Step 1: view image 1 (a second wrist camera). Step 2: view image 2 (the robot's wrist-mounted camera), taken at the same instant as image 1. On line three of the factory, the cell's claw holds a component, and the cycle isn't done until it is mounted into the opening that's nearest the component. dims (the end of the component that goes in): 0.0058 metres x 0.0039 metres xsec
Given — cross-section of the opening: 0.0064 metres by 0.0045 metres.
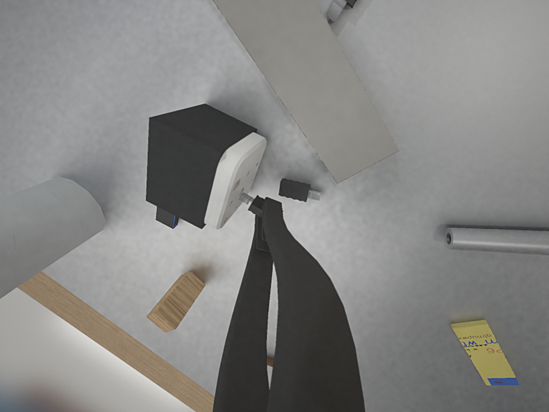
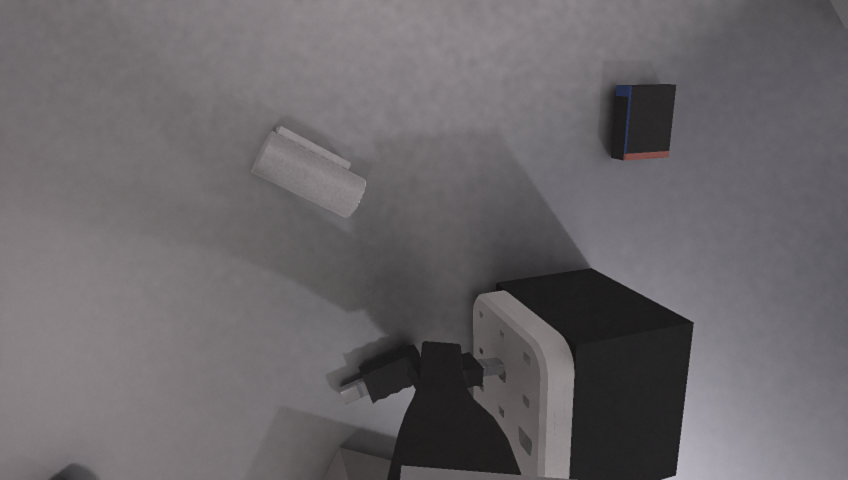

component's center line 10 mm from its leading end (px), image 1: [254, 203]
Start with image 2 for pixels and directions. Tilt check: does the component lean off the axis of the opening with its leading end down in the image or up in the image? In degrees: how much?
5° down
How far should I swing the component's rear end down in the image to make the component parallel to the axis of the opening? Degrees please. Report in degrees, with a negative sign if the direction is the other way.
5
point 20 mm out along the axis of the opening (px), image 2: [444, 385]
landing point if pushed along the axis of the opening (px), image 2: [502, 365]
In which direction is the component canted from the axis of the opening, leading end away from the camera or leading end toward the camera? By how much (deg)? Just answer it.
3° away
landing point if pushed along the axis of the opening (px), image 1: [240, 195]
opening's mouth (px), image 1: [242, 190]
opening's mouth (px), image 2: [501, 374]
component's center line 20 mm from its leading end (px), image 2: [443, 372]
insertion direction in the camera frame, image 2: [0.95, -0.12, 0.28]
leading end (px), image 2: [500, 366]
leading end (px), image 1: [241, 195]
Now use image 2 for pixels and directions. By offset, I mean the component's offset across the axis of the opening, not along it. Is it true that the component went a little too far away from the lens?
No
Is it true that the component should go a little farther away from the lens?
Yes
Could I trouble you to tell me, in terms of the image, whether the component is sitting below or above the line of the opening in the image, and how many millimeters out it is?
Above, 2.6 mm
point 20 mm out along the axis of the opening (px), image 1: [268, 204]
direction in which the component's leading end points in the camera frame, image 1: [-0.86, -0.51, -0.02]
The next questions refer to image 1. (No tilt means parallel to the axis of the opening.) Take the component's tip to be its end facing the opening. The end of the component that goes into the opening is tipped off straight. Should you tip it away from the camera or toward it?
away
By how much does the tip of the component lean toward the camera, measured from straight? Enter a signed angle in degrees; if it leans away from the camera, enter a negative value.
4°
